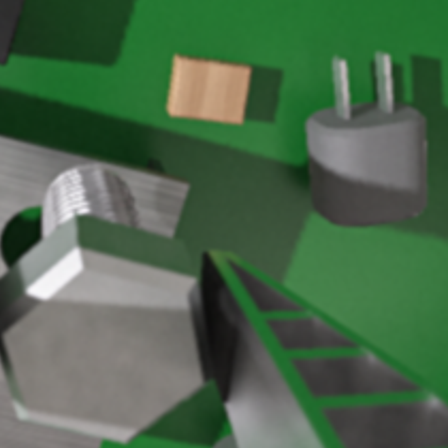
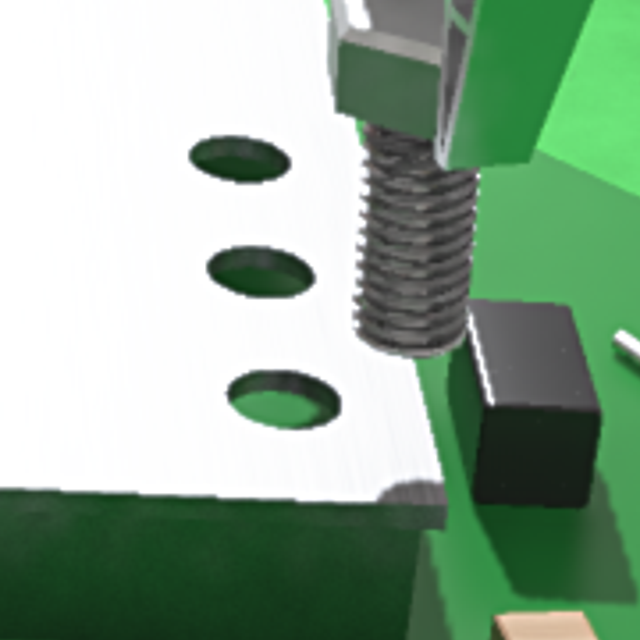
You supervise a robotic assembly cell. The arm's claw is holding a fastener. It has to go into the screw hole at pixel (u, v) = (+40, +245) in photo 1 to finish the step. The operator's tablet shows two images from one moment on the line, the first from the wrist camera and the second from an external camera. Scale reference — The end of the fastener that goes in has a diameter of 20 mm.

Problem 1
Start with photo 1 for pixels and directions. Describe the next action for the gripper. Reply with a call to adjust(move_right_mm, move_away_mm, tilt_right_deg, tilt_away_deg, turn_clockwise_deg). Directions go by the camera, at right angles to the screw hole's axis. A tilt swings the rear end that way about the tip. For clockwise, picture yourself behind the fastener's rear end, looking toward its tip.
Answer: adjust(-11.5, 15.8, 1, -3, 0)

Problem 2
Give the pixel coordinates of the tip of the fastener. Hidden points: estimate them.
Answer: [88, 205]

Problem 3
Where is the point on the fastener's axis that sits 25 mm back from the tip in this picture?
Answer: [94, 255]

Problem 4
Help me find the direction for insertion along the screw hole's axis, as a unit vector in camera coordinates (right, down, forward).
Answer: [0.00, -0.33, 0.95]

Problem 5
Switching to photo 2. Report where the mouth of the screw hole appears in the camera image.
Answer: [284, 398]

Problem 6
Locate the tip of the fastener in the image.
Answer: [408, 330]

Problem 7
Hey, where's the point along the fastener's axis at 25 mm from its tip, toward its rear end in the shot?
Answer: [417, 201]

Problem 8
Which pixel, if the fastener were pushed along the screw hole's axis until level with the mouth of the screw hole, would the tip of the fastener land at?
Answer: [396, 422]

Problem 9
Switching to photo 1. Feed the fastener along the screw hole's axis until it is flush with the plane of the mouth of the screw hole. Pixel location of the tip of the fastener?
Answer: [84, 181]

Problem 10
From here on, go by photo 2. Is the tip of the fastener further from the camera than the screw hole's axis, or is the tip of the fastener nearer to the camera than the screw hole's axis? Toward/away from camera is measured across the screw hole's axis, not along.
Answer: Nearer

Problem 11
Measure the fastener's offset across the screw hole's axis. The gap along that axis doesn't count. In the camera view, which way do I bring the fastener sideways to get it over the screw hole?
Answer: To the left
